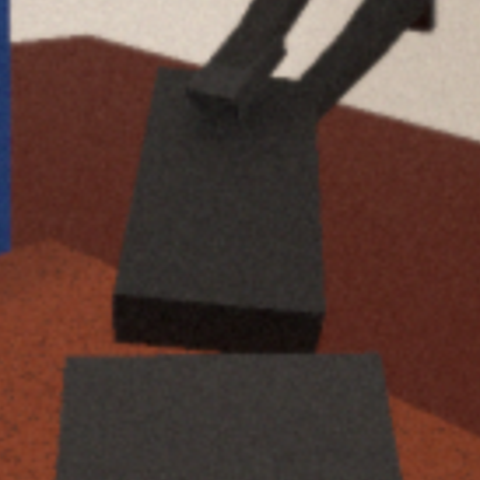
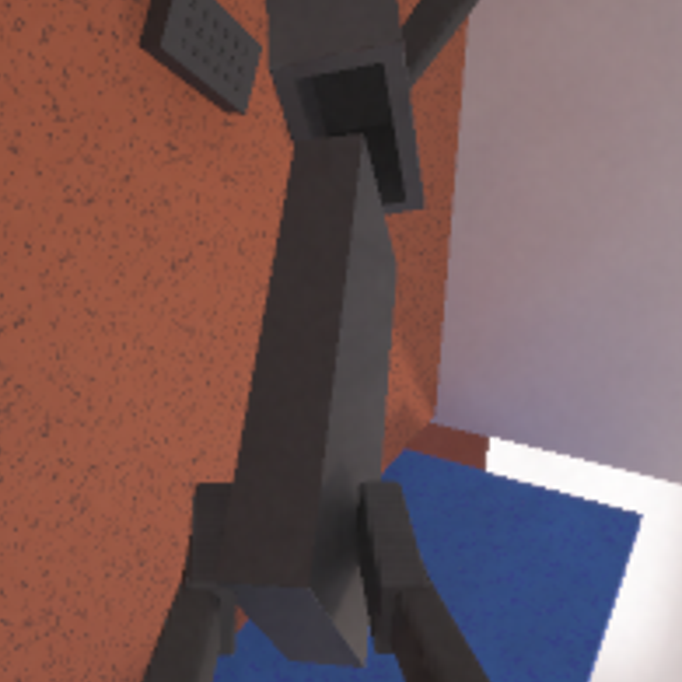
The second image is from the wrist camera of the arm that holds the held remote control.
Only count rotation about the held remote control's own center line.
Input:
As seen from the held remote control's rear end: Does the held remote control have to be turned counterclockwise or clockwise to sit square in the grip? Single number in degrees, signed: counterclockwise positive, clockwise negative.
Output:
-17.0
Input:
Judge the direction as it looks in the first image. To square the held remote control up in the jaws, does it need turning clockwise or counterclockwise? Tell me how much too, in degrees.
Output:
17.0° counterclockwise
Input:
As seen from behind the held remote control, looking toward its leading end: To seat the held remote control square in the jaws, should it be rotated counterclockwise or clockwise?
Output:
Clockwise
